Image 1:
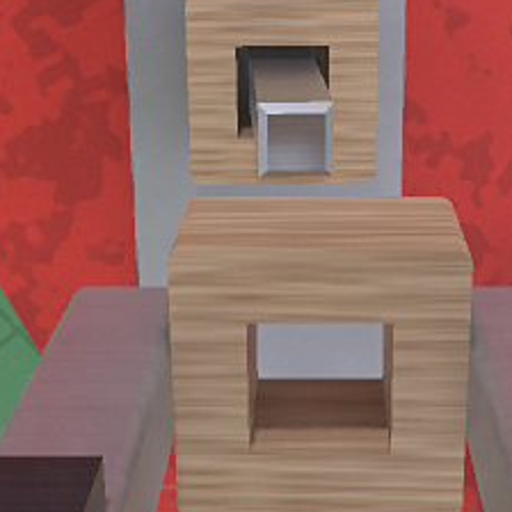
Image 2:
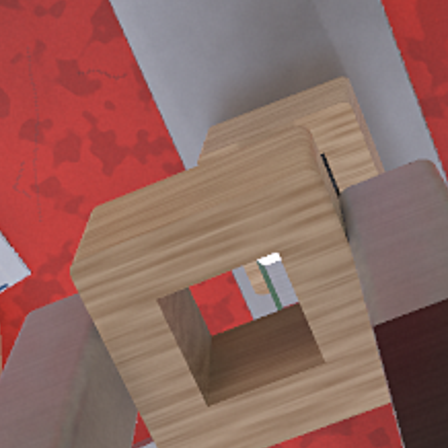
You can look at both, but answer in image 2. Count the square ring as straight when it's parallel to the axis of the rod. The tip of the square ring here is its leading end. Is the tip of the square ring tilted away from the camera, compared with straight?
Yes
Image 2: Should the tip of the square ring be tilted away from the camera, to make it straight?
No
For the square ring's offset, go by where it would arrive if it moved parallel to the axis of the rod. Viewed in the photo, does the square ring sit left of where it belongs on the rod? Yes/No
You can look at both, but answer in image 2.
Yes
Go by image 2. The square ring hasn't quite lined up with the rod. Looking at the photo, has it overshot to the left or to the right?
It has overshot to the left.
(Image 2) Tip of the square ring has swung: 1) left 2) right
1
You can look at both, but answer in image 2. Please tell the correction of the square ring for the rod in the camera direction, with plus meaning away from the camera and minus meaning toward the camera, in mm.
+14 mm
